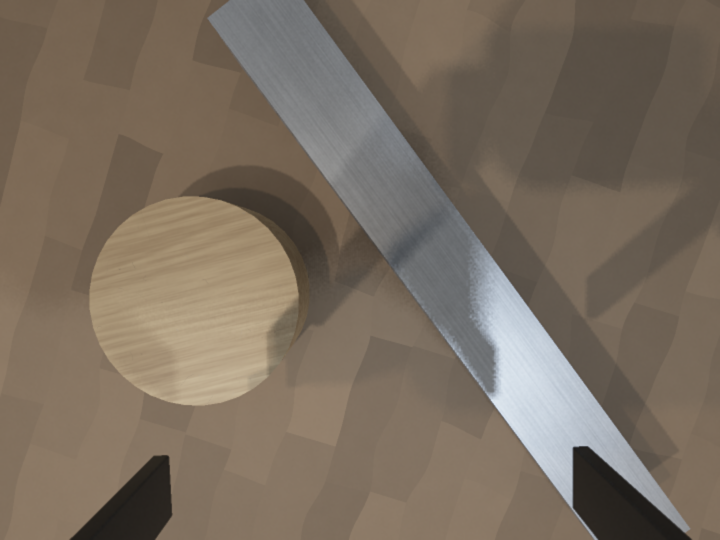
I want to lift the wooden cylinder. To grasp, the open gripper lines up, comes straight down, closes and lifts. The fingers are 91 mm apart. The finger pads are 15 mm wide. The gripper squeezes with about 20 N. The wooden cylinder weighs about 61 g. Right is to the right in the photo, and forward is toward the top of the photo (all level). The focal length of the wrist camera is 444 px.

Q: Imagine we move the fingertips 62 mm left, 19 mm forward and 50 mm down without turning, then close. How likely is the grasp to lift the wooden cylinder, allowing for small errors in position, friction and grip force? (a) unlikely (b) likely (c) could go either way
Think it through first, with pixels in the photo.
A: Open fingertips: (55, 350) and (320, 344)
Their height above the table: 20 mm
Way in: clear.
The fingers overlap it by 8 mm from their tips.
Width at the pads: 63 mm
Once gripped, the pads press on it about 15° from head-on.
Weight: about 61 g
Center of mass: (209, 297), 16 mm horizontally from the middle of where it's gripped
The pads can hold that.
Answer: b
